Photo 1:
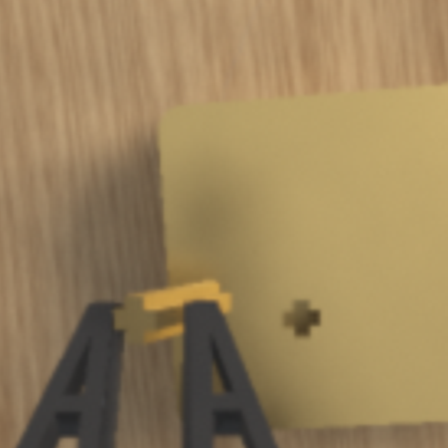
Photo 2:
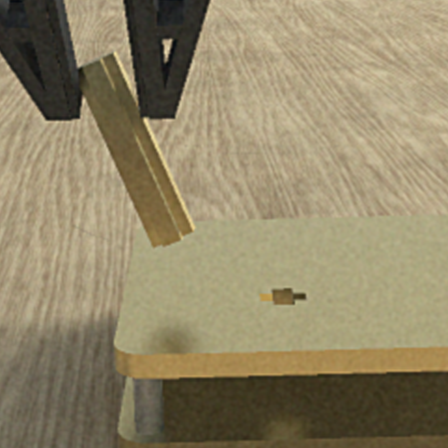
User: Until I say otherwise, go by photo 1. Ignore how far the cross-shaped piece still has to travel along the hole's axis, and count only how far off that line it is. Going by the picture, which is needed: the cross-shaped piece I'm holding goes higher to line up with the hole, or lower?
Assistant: lower
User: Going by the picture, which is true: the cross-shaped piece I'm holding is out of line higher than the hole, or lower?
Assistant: higher
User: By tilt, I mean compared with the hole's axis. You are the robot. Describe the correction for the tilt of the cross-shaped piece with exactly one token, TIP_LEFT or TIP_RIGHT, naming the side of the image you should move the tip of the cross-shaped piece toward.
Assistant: TIP_LEFT
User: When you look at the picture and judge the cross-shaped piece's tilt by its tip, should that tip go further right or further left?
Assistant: The tip should go further left.
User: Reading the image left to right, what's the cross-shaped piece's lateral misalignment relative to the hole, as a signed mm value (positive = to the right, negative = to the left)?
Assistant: -21 mm
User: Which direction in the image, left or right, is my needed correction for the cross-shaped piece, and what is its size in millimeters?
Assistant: Right, 21 mm
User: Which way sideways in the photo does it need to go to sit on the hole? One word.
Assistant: right
